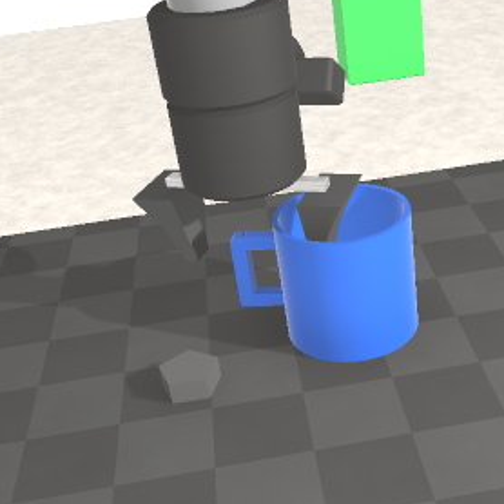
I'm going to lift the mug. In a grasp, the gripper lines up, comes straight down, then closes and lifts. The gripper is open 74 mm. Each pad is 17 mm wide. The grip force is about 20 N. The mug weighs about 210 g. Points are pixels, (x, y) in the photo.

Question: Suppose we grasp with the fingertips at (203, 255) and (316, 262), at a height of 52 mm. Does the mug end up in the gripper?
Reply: Yes
